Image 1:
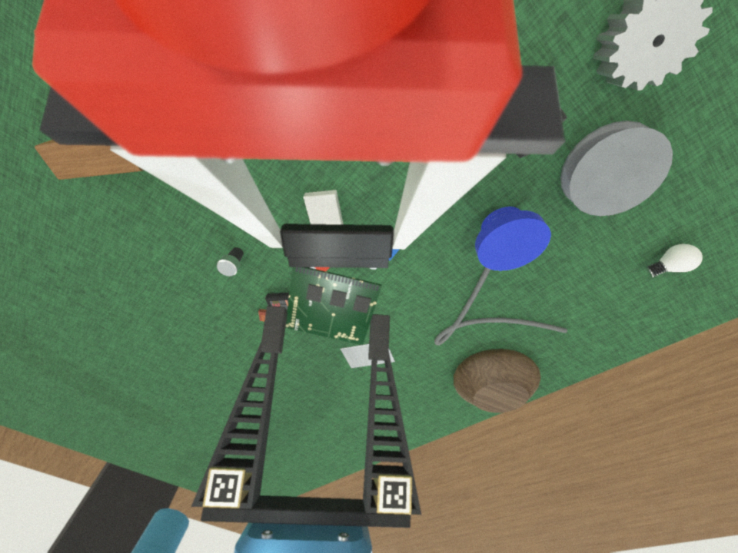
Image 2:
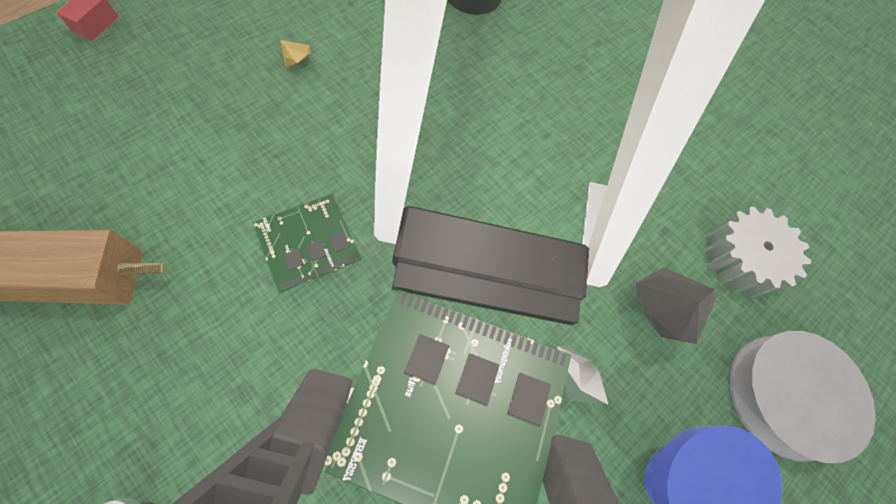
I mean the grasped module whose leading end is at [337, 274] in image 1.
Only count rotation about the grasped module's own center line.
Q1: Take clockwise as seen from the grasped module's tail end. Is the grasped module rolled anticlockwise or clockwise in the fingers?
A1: anticlockwise

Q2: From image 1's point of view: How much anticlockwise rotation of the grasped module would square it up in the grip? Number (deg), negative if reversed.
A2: 5
